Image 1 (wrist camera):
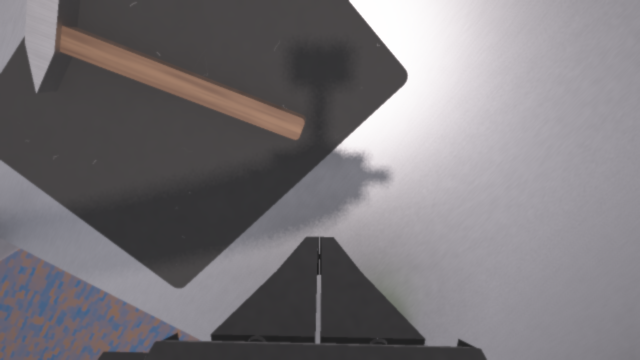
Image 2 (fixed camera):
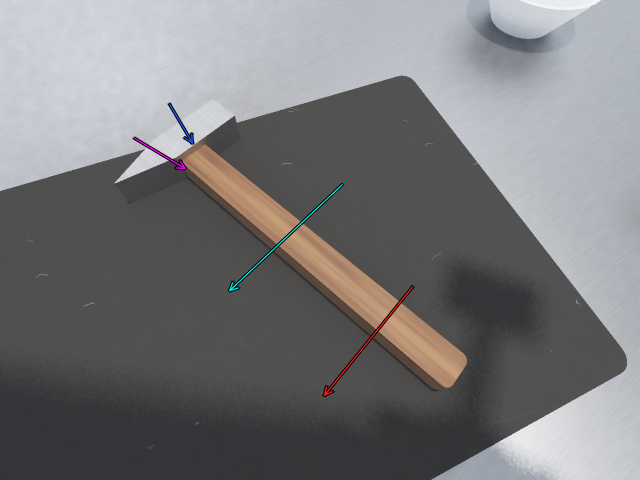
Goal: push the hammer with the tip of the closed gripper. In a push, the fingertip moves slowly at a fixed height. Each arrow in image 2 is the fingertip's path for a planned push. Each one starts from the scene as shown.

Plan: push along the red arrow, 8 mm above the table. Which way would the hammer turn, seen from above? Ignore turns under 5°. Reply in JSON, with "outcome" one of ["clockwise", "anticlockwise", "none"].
{"outcome": "clockwise"}

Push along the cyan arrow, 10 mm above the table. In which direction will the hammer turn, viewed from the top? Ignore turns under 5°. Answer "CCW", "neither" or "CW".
CW

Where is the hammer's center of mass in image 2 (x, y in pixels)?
(202, 159)
